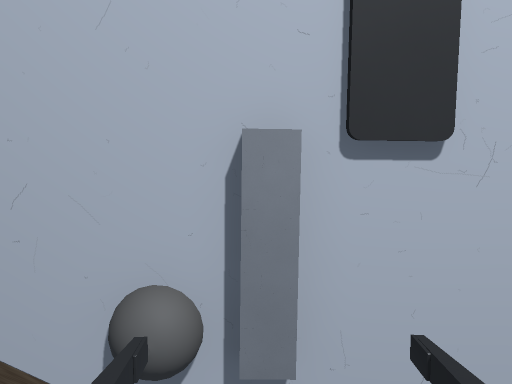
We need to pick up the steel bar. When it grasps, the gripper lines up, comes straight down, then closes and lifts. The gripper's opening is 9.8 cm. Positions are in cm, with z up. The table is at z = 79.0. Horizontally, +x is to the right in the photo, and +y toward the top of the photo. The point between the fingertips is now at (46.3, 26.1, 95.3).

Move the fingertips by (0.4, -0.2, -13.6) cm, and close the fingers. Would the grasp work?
No

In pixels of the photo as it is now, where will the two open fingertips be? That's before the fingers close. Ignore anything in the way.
(201, 260) and (343, 259)

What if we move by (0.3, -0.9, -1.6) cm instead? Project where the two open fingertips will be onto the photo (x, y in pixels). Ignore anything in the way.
(165, 352) and (402, 350)

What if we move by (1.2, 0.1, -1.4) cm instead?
(185, 330) and (427, 328)

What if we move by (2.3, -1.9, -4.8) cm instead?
(219, 340) and (419, 339)

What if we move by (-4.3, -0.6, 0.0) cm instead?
(33, 363) and (295, 361)

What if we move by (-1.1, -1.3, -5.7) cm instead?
(153, 322) and (345, 321)

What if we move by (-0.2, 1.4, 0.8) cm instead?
(134, 320) and (412, 318)
